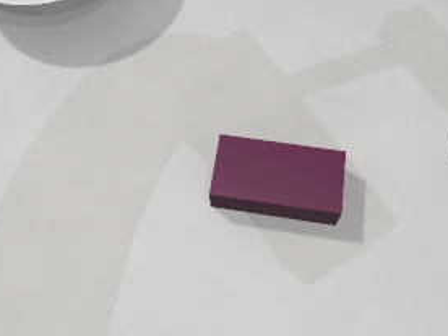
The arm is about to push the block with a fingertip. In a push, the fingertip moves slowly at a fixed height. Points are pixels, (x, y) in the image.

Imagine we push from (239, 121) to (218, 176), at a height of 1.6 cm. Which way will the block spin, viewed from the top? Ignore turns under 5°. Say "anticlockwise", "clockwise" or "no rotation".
anticlockwise
